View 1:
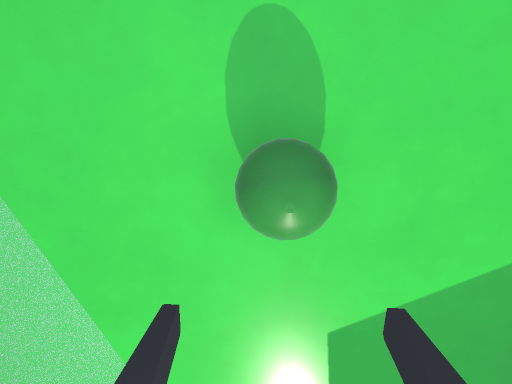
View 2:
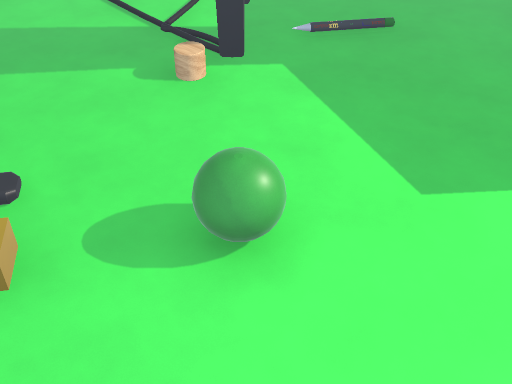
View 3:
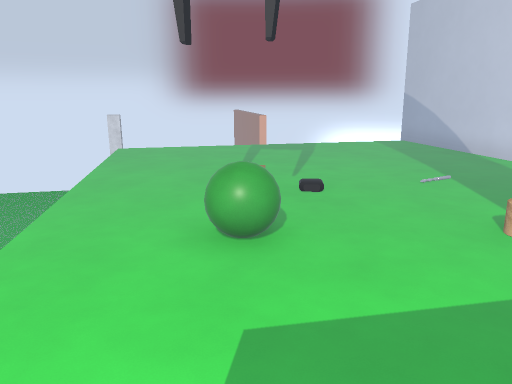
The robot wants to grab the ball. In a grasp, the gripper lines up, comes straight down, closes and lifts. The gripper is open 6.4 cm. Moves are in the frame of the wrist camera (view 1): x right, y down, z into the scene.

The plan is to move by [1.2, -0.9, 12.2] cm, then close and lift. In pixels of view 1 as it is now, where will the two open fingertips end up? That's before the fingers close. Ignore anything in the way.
[238, 237] and [337, 239]

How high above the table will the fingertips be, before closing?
3.7 cm

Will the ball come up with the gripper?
No.

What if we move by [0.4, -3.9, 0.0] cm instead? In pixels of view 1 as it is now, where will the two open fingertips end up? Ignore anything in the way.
[194, 192] and [398, 196]
